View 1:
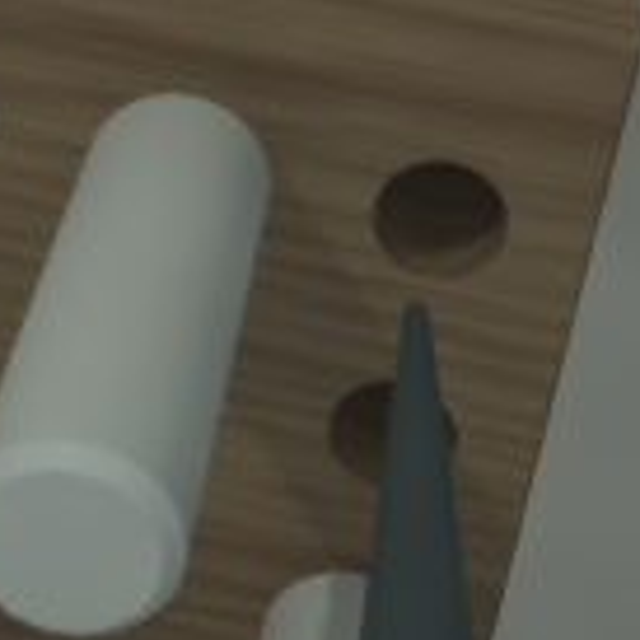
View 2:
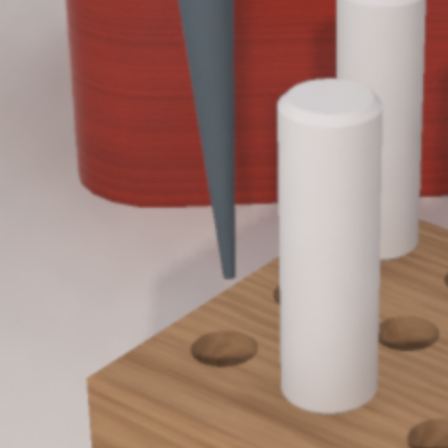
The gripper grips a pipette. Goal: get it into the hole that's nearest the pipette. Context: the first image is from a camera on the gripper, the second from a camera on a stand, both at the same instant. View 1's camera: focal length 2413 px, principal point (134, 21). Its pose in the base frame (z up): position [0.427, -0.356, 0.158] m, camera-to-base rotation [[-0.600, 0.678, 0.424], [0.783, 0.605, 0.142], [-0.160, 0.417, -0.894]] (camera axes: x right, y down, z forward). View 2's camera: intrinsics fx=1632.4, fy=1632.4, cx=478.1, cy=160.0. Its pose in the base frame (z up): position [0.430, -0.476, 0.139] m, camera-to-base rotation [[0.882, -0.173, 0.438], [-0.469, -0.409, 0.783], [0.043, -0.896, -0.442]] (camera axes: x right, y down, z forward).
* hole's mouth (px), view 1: (439, 220)
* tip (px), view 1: (416, 312)
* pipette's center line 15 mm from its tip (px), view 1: (416, 464)
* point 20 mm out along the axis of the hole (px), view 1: (422, 404)
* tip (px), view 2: (229, 276)
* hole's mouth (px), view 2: (224, 348)
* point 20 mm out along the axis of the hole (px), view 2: (220, 205)
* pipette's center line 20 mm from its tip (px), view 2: (216, 124)
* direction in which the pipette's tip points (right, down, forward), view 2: [0.01, 0.91, 0.42]
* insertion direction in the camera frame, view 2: [-0.04, 0.90, 0.44]
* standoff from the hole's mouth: 10.4 mm
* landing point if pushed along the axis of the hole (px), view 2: (231, 349)
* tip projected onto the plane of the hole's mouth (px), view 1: (425, 223)
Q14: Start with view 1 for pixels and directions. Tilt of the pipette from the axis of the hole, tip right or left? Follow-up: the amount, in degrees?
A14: left, 3 degrees
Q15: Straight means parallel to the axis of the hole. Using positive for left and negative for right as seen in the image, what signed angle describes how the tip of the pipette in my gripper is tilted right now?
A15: 3°
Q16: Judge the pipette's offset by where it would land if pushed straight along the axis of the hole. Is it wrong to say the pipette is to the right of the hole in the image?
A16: Yes
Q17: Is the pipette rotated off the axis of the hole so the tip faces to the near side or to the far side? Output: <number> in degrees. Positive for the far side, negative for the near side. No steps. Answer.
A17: 0
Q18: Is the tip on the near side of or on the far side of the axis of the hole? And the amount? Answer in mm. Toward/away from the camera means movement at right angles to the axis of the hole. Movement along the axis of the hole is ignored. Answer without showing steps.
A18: far side, 0.3 mm
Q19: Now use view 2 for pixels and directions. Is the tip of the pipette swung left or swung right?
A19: It's swung right.
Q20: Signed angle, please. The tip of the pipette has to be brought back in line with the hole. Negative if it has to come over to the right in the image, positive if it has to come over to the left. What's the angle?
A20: 3°
